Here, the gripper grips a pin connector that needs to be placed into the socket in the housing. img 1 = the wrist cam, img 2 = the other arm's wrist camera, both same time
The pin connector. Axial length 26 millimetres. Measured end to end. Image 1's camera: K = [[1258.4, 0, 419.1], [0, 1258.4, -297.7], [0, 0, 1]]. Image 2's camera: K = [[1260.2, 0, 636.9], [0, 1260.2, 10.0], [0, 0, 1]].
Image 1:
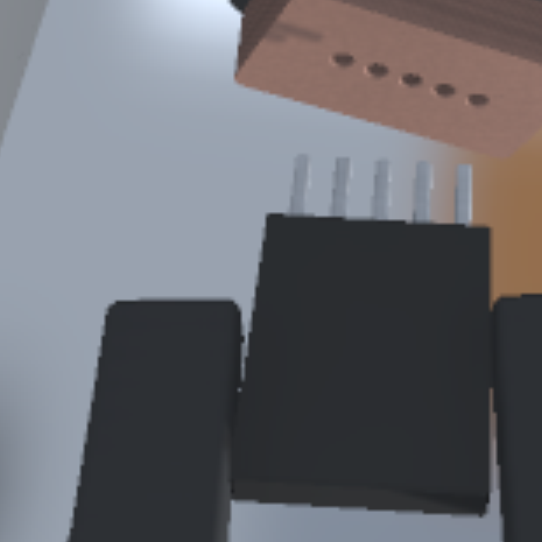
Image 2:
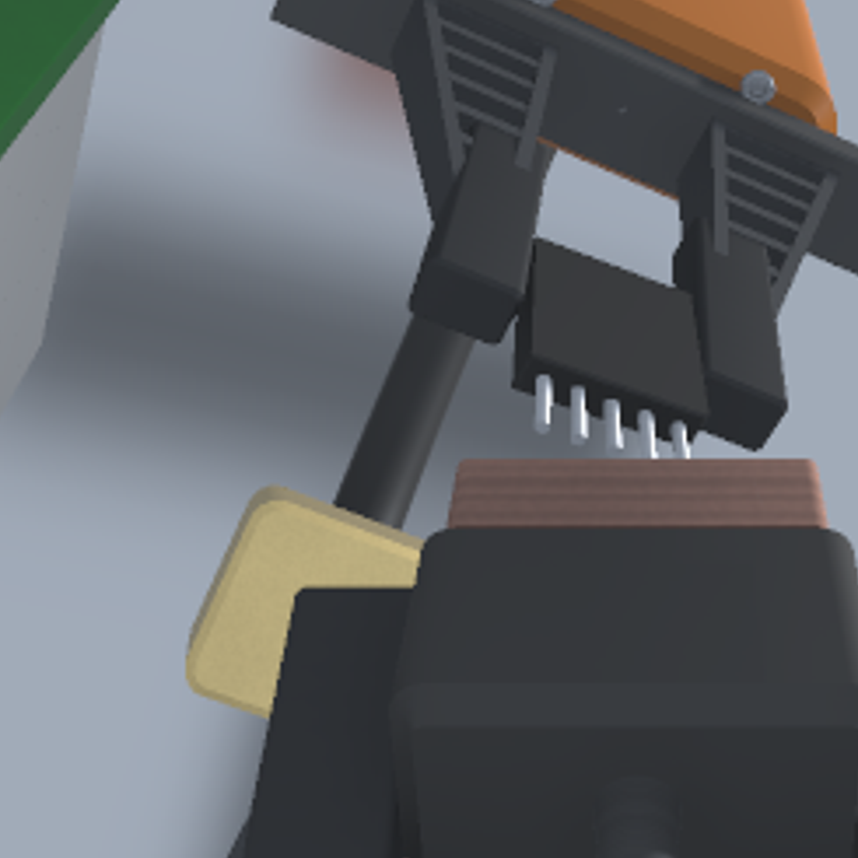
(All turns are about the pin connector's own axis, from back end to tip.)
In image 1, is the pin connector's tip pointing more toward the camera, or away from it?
Away
